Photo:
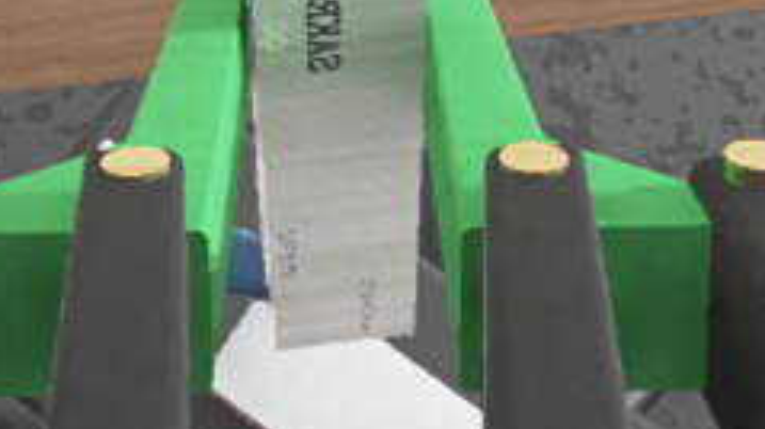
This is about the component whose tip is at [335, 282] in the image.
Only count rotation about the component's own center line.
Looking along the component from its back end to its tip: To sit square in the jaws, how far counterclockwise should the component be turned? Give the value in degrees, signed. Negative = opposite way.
-7.2
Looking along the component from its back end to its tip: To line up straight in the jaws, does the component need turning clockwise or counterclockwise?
clockwise
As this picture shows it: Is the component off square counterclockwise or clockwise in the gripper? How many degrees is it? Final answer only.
counterclockwise, 7.2°
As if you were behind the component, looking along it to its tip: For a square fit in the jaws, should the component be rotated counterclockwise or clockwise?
clockwise
